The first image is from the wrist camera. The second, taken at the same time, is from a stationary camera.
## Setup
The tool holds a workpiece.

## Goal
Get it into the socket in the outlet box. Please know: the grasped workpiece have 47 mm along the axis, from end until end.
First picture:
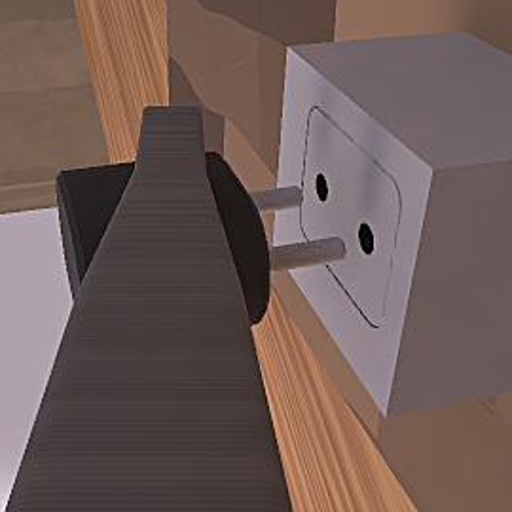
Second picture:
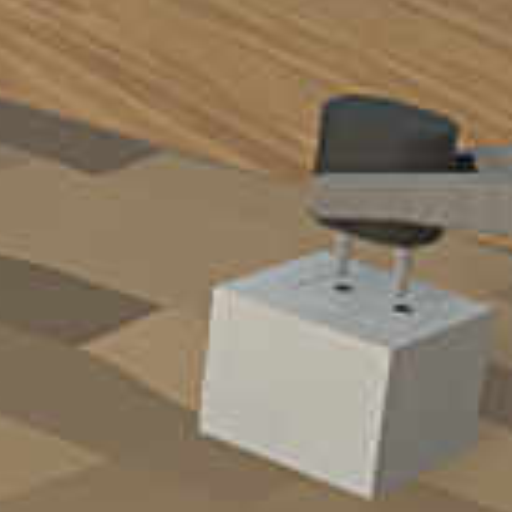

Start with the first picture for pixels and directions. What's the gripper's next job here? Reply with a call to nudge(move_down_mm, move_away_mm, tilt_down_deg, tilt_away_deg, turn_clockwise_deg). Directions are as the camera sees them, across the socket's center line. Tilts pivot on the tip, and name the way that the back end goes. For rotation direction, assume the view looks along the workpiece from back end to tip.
nudge(-1.0, -1.9, -1, 0, 0)
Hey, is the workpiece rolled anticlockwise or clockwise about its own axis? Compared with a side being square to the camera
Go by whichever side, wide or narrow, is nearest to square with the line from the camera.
Clockwise
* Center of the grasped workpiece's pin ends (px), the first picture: (319, 220)
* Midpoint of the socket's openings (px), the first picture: (342, 211)
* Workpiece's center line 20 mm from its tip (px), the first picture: (216, 236)
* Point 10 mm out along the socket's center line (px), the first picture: (291, 218)
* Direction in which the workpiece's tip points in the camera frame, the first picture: [0.97, -0.14, 0.21]
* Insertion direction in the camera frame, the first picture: [0.97, -0.13, 0.22]
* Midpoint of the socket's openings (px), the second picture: (373, 298)
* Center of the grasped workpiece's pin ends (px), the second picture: (367, 285)
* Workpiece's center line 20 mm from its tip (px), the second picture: (377, 212)
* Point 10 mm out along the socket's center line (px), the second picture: (378, 262)
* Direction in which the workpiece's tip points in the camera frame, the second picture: [-0.09, 0.91, 0.40]
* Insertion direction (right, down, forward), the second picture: [-0.10, 0.91, 0.39]
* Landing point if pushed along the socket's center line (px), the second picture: (366, 299)
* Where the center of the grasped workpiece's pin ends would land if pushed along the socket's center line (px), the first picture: (339, 217)
